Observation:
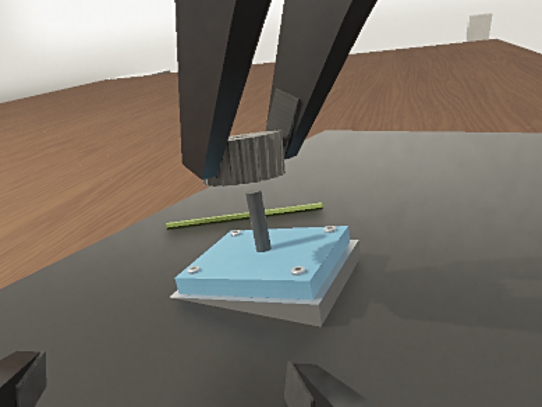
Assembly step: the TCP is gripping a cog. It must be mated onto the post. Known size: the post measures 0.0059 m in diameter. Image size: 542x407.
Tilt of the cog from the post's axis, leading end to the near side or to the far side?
Near side

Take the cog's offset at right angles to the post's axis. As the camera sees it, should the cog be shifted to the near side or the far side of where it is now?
the far side

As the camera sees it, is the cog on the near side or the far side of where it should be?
the near side

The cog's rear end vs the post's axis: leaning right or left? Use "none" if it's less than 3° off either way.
Right

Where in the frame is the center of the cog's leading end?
(243, 178)

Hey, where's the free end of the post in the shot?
(253, 191)

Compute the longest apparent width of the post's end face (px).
16

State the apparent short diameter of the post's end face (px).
4

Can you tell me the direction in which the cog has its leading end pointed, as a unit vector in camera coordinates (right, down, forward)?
[0.15, 0.94, 0.30]

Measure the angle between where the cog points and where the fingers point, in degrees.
27

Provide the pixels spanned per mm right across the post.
2.8

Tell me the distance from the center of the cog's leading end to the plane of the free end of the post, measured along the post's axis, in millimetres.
9.8

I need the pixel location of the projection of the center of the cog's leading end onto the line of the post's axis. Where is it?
(248, 165)

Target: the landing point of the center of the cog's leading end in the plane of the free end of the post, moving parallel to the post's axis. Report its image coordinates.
(249, 207)
